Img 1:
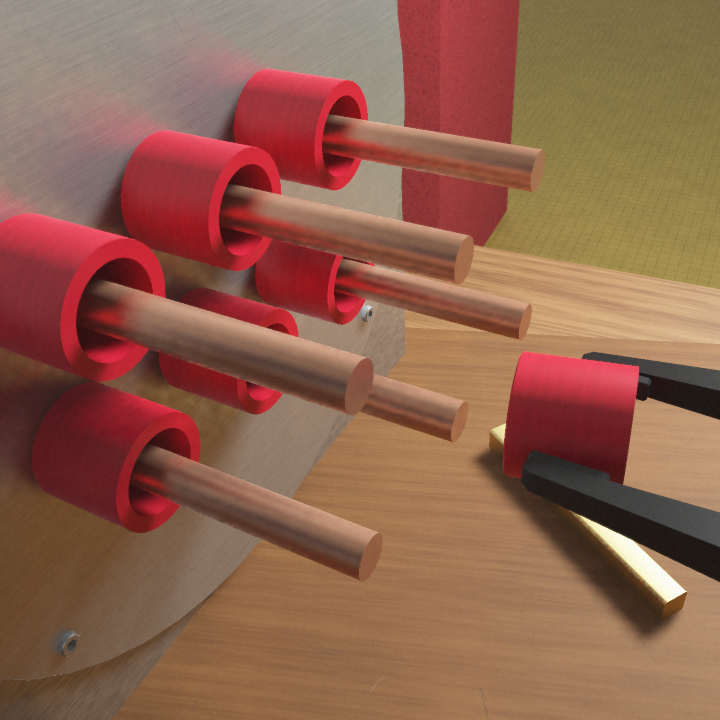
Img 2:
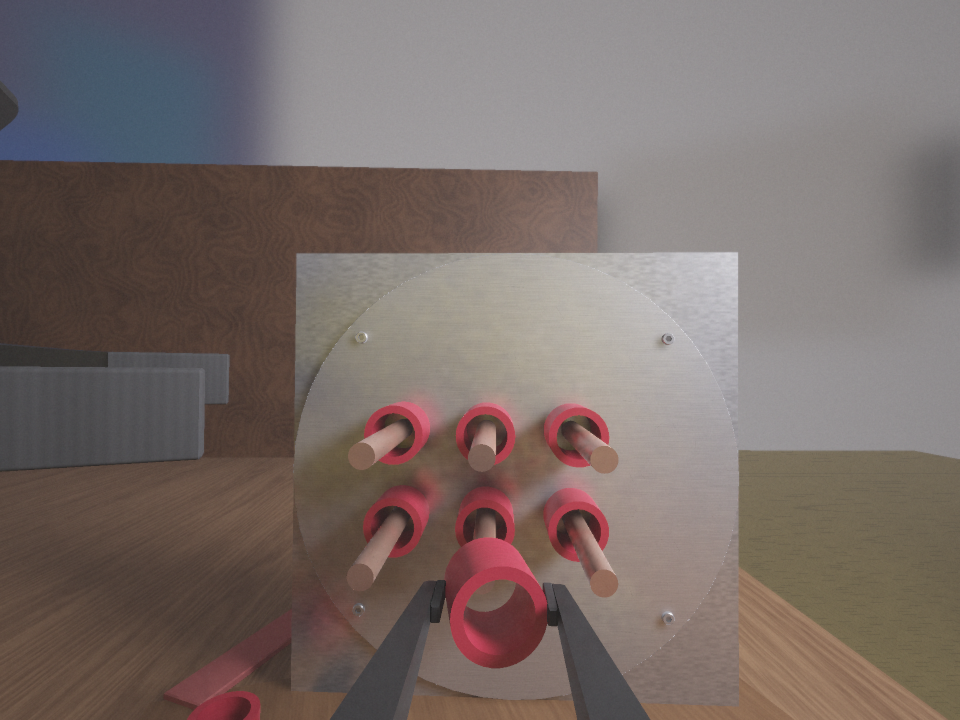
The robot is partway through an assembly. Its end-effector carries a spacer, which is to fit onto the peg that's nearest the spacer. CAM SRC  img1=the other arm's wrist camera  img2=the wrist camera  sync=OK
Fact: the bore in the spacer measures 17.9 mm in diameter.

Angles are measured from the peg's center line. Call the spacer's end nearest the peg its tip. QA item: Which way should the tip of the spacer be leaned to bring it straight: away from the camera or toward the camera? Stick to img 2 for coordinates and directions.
The tip should be leaned 2° toward the camera.

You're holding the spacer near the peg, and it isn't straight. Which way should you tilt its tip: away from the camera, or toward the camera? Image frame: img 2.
toward

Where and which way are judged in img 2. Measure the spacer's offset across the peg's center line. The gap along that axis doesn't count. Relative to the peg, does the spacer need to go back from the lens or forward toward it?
Back from the lens, 5 mm.

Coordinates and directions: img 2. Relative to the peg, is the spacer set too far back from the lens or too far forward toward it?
Too far forward toward the lens, 5 mm.

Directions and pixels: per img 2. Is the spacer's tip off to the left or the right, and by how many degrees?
The left, 10°

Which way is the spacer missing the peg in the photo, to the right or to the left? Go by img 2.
It's missing it to the right.

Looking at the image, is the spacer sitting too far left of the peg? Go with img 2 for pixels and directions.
No
